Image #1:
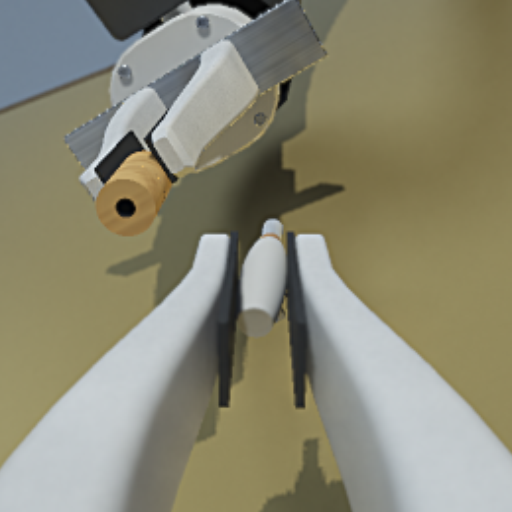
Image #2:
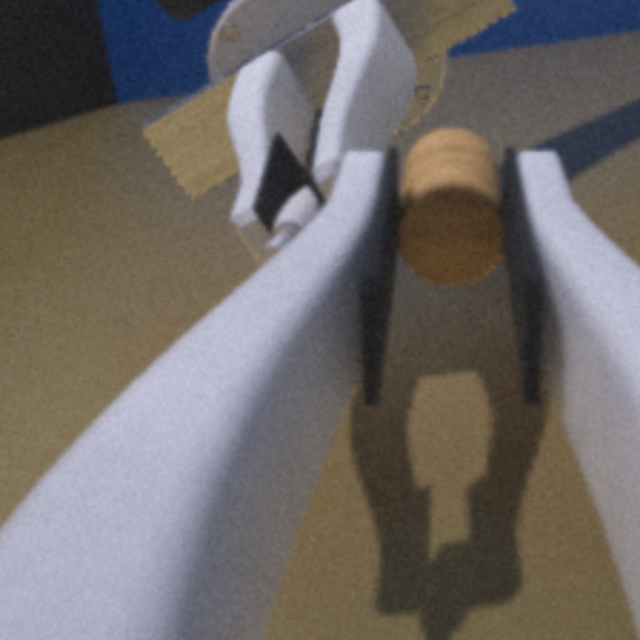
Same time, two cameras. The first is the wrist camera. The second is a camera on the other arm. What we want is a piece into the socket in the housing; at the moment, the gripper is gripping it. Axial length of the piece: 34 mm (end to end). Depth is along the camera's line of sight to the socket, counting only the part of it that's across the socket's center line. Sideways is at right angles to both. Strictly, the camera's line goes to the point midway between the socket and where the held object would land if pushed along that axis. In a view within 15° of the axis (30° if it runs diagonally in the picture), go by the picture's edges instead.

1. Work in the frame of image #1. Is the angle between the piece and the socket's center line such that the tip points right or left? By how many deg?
1° right

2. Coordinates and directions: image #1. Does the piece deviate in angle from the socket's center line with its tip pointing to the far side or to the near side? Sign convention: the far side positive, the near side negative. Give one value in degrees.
-7
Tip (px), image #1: [273, 227]
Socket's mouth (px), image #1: [125, 208]
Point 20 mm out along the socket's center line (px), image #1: [102, 242]
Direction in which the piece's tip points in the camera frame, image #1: [0.11, -0.45, 0.88]
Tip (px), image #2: [273, 257]
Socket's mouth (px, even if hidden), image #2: [451, 172]
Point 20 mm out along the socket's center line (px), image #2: [451, 133]
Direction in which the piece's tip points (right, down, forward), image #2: [-0.11, 0.19, -0.98]
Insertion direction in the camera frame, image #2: [0.00, 0.25, -0.97]
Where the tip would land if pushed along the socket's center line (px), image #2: [263, 282]
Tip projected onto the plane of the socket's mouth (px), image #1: [274, 212]
